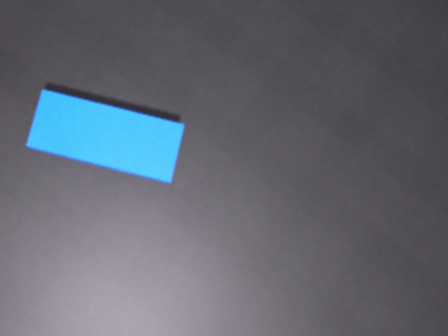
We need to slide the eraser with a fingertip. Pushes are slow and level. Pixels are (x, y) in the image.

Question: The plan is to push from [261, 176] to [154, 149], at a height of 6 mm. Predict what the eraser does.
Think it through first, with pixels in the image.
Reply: In the image, it goes mostly left.
The center of mass is at [106, 137].
The push's line passes through the center of mass.
Pushing left, through the center of mass, slides it with almost no turn.
Answer: It slides along with almost no turn.
